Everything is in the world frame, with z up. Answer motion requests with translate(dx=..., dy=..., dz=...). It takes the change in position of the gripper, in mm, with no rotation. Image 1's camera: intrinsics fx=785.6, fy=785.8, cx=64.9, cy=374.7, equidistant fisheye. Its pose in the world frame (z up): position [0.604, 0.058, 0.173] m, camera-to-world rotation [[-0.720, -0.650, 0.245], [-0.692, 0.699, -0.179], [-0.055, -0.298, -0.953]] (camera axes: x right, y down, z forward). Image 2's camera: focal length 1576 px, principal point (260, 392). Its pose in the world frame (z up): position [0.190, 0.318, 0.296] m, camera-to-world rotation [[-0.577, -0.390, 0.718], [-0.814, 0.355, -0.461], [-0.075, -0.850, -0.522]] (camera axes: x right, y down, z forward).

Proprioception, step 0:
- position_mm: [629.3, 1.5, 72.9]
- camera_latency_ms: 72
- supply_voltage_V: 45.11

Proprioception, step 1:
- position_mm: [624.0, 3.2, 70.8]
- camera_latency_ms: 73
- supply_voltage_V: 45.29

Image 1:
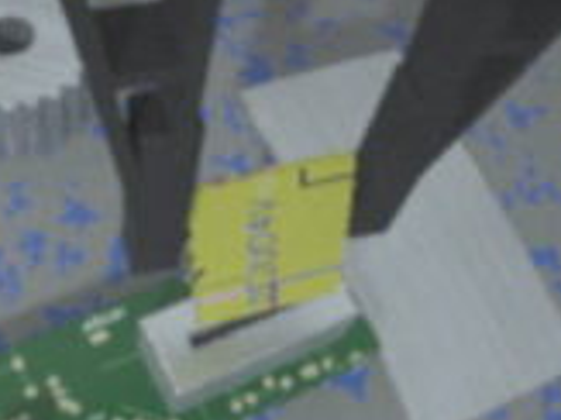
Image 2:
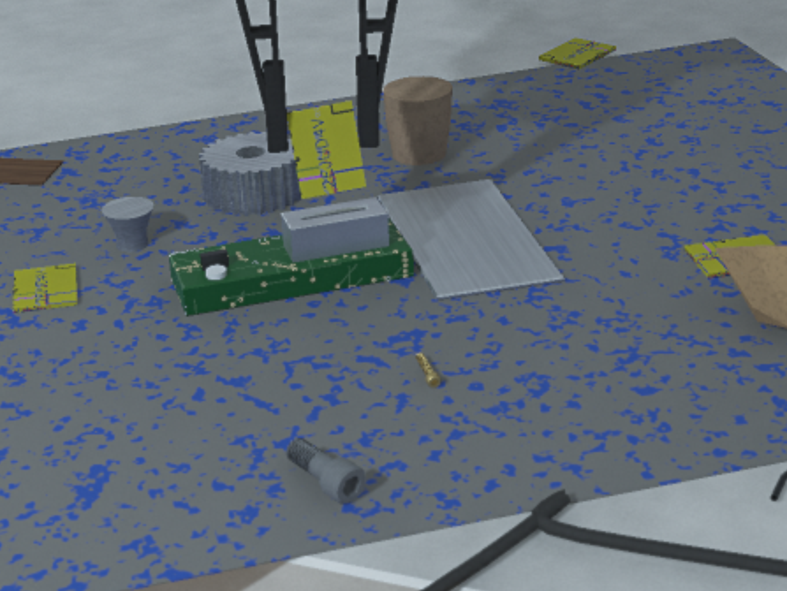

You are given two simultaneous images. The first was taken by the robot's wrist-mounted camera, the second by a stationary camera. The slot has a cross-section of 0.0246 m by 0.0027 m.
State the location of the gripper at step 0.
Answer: [629.3, 1.5, 72.9]
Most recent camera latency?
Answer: 73 ms
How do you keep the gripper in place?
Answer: translate(dx=0.0, dy=0.0, dz=0.0)
